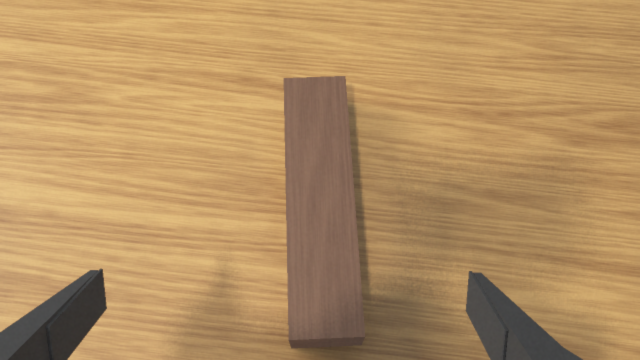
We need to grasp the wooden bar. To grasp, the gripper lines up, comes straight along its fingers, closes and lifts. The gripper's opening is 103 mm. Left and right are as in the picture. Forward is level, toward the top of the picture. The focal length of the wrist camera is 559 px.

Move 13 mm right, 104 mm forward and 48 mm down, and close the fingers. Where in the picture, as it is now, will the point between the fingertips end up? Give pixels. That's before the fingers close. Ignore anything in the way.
(327, 84)

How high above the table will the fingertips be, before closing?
51 mm

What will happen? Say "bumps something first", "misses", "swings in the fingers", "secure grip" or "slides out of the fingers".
misses

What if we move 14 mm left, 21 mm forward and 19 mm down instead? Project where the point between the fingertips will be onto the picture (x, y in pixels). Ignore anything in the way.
(247, 242)

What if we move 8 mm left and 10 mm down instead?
(262, 299)
